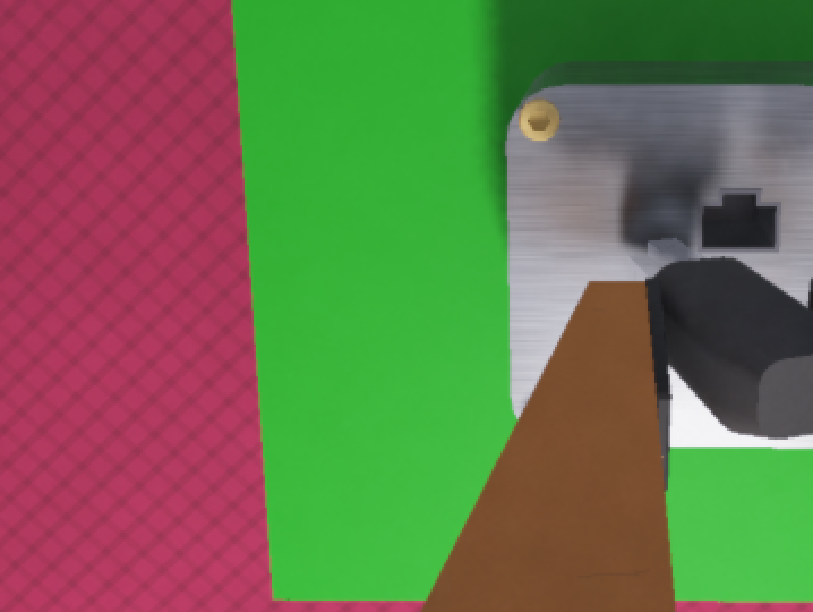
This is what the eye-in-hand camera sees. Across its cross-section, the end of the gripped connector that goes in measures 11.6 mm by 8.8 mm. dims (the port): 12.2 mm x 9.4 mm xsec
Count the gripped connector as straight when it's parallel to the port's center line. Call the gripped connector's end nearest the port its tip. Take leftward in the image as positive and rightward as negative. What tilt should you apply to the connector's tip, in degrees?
-17°
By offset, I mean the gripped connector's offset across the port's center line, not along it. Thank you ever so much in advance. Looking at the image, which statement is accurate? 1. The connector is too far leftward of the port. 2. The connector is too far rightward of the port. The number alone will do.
1
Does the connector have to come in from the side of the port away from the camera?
Yes
